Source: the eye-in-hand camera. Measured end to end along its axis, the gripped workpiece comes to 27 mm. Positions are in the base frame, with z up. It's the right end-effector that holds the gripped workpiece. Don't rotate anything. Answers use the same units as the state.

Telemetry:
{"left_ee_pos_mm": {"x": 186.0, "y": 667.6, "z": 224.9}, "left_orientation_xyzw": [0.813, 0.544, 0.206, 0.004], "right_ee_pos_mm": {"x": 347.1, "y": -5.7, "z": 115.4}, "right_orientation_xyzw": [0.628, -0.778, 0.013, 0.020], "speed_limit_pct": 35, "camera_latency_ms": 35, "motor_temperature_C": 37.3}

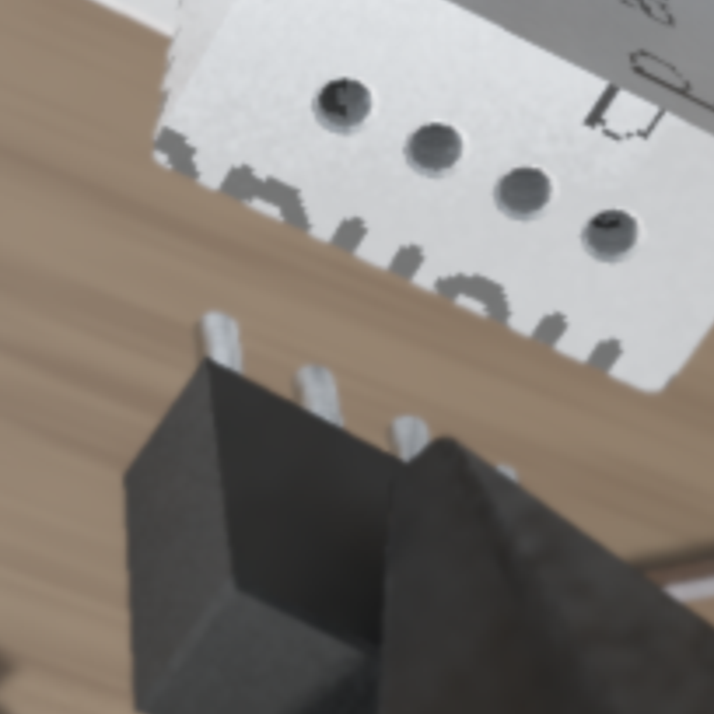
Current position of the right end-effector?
{"x": 347.1, "y": -5.7, "z": 115.4}
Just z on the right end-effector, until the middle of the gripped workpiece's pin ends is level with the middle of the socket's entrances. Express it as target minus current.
{"x": 0.0, "y": 0.0, "z": -14.6}
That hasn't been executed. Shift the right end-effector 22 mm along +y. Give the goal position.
{"x": 347.1, "y": 16.3, "z": 115.4}
